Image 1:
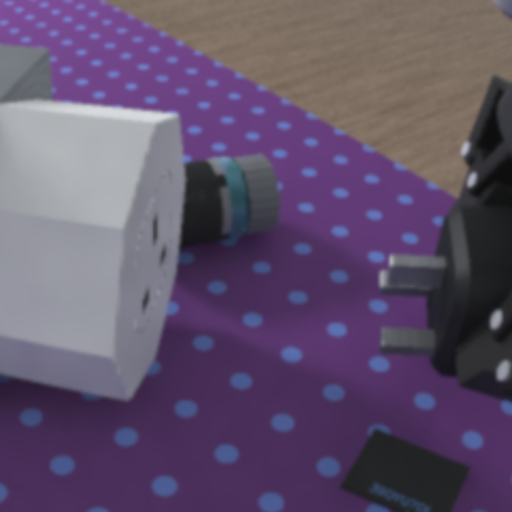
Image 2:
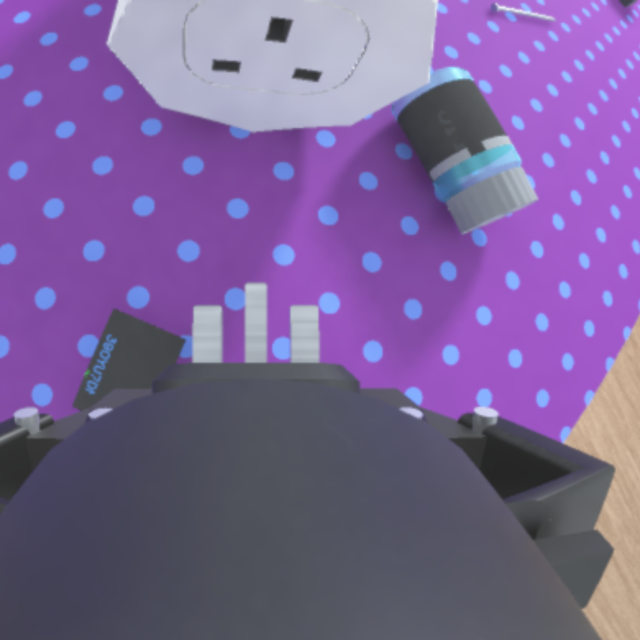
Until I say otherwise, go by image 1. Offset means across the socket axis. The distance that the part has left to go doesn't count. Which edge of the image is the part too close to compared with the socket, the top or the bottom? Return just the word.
bottom

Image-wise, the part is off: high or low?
Low

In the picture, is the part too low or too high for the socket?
It's too low in the picture.

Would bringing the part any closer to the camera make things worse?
Yes

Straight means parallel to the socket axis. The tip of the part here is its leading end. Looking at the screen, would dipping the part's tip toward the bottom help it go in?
No

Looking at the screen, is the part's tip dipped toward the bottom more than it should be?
Yes
